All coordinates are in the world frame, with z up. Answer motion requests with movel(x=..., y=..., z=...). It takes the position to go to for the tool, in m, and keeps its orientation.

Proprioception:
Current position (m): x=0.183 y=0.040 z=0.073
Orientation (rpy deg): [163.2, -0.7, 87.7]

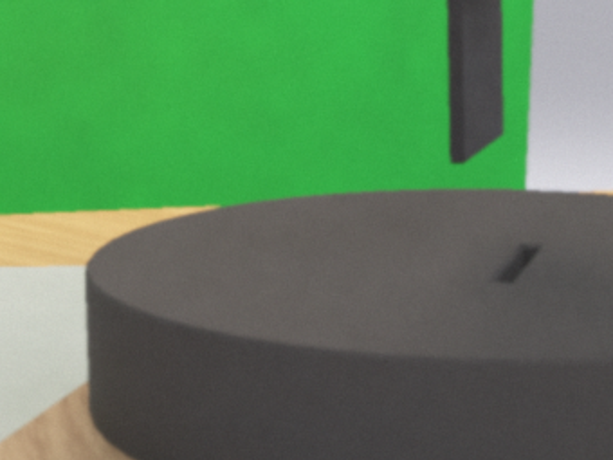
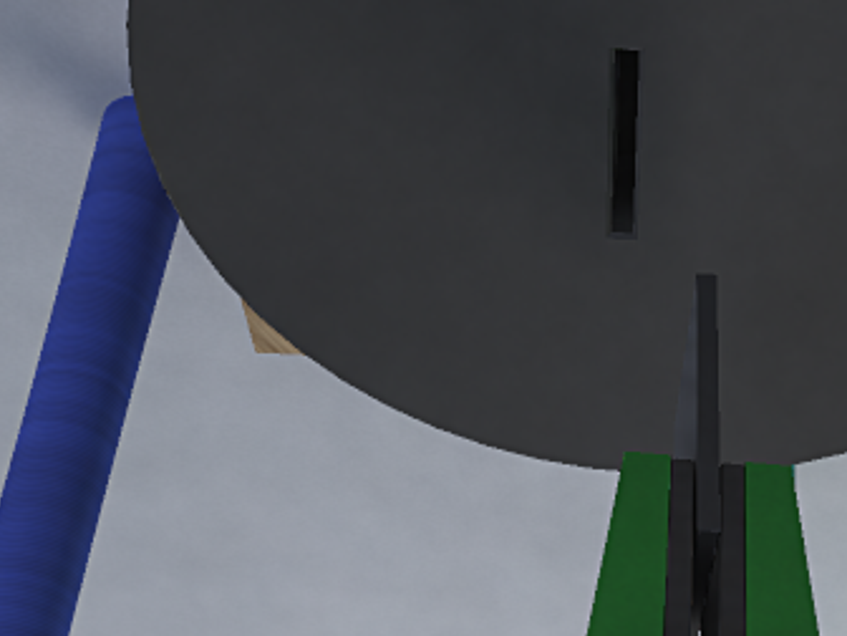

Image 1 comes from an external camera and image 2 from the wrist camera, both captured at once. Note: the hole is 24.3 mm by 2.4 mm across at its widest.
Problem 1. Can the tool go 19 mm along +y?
movel(x=0.183, y=0.059, z=0.073)
